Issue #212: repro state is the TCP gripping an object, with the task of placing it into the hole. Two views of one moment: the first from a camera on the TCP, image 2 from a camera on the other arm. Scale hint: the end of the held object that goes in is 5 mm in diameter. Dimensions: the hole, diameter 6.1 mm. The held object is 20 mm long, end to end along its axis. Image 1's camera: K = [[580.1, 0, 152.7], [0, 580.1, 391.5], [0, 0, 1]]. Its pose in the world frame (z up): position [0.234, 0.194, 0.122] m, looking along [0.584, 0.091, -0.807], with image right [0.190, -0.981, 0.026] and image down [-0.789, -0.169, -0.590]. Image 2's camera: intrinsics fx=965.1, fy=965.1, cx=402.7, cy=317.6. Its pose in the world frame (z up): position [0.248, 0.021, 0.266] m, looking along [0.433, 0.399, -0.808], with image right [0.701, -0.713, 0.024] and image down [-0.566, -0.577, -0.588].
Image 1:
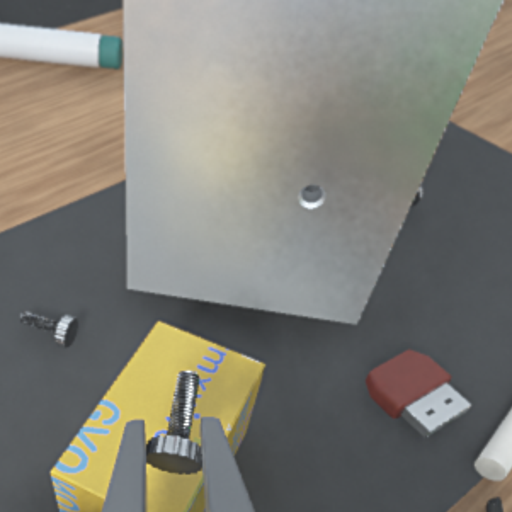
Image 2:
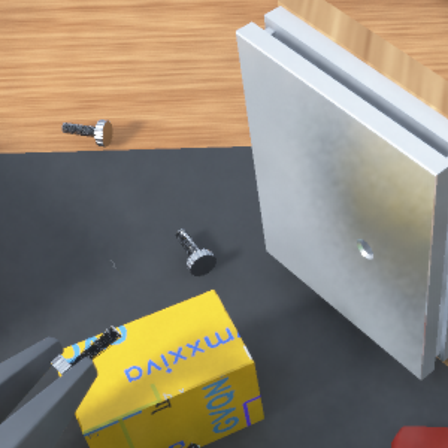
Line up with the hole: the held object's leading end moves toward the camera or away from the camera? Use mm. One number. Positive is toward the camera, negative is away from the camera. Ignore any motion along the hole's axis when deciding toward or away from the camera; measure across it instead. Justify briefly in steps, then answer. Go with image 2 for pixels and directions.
Image 2: tip at (116, 331), hole at (365, 248)
Image 1: tip at (189, 375), hole at (311, 196)
Let g be the gap along the axis, d the offset away from image 2's camera, and s the offset downward in image 2
s ≈ -24.7 mm
In image 2 it looks 75.7 mm out along the axis: 0.9 g + 0.44 d + 0.02 s = 75.7
In image 1 it looks -23.8 mm across the axis (right is positive): -0.71 d + 0.71 s = -23.8
Solving: g = 80.3 mm, d = 8.8 mm
Answer: +8.8
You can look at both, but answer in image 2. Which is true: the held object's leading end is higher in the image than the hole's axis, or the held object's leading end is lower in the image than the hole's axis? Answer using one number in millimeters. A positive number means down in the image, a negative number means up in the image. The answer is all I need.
-24.7
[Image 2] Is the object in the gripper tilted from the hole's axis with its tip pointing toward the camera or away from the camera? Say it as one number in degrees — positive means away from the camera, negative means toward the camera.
-8
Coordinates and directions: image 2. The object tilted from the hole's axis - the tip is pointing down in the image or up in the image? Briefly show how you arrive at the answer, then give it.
Tip at (116, 331)
10 mm back along its center line: (91, 353)
If it were straight, that would be at (89, 350)
The difference has a component of 3.2 px down in the image
At about 3.36 px/mm, that's 3.2 / 3.36 = 1.0 mm
Its tail end leans asin(1.0 / 10) = 6° that way, so its tip points up in the image
Answer: Up
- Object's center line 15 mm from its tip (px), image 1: (177, 438)
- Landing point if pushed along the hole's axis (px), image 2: (312, 196)
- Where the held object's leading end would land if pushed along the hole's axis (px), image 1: (230, 166)
